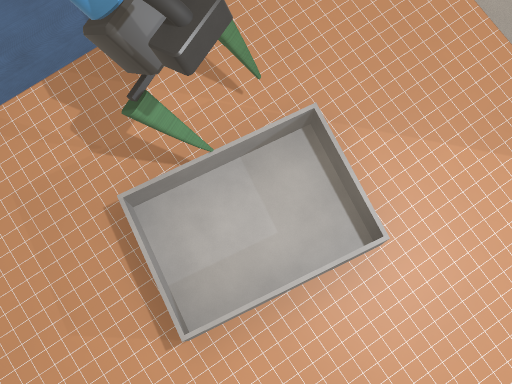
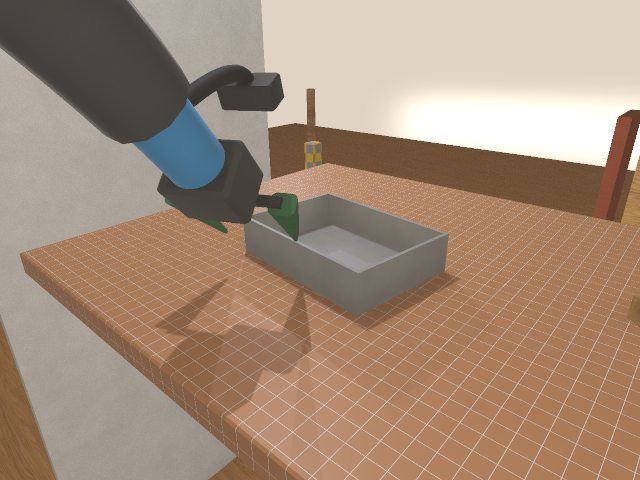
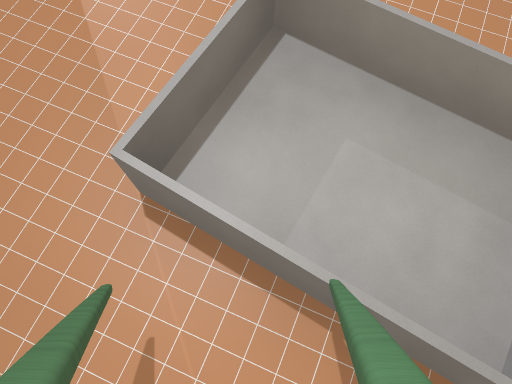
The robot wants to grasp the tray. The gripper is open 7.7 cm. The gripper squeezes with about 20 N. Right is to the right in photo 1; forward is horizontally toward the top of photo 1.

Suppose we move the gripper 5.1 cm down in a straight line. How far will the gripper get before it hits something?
About 0.3 cm
